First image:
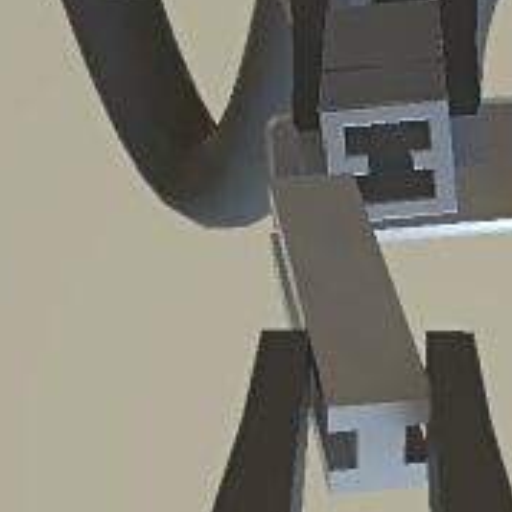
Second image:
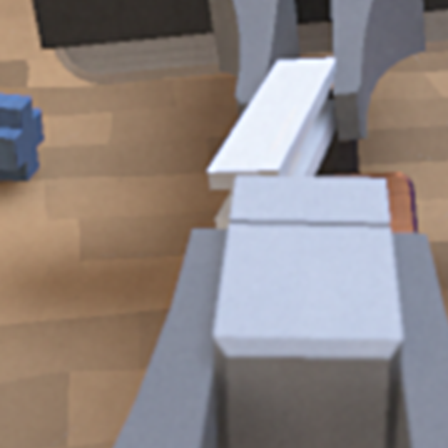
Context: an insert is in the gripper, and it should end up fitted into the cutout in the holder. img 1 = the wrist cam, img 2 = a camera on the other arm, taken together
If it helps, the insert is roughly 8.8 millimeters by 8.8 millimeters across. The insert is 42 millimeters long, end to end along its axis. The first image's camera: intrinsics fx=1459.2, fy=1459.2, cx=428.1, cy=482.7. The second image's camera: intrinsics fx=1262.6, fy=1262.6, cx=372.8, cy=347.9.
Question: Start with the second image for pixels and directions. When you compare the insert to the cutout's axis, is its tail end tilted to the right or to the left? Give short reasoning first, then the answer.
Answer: Tip at [247, 203]
30 mm back along its center line: [294, 117]
If it were straight, that would be at [257, 116]
The difference has a component of 36.2 px to the right
At about 7.01 px/mm, that's 36.2 / 7.01 = 5.2 mm
Its tail end leans asin(5.2 / 30) = 10° that way, so its tip points to the left
Answer: right
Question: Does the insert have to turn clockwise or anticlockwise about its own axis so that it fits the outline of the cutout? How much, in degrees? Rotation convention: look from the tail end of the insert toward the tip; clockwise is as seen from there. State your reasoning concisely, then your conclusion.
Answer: Across its tip, its midline runs from [213, 204] to [282, 202]
Matched to the cutout, that would run from [212, 200] to [282, 206]
So it's rolled about 7° clockwise
Answer: anticlockwise, 7 deg
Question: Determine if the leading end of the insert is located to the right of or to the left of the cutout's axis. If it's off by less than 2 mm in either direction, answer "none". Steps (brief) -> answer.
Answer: Tip at [247, 203], cutout at [309, 242]
Gap along the axis ≈ 23.0 mm
Pushed straight in, it lands at [237, 292]
Its miss has a component of 69.2 px to the left
Scale that way ≈ 9.45 px/mm
Offset = 69.2 / 9.45 = 7.3 mm
Answer: left
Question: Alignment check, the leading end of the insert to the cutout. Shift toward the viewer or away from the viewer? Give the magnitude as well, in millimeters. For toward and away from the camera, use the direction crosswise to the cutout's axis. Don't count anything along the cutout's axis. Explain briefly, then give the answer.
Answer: Tip at [247, 203], cutout at [309, 242]
Gap along the axis ≈ 23.0 mm
Pushed straight in, it lands at [237, 292]
Its miss has a component of 55.8 px away from the viewer
Scale that way ≈ 8.37 px/mm
Offset = 55.8 / 8.37 = 6.7 mm
Answer: toward, 6.7 mm
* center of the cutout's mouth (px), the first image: [389, 163]
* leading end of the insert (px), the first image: [311, 213]
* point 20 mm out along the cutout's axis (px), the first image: [390, 244]
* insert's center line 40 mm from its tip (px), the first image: [376, 430]
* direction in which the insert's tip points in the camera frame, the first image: [-0.20, -0.60, 0.78]
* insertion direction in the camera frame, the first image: [-0.03, -0.62, 0.79]
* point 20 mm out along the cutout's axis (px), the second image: [311, 167]
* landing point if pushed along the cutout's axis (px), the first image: [318, 121]
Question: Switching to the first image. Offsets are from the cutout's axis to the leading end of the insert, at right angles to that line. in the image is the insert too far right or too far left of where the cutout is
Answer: too far left
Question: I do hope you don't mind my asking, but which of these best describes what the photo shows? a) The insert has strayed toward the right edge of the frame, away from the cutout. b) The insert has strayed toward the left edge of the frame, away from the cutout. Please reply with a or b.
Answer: b
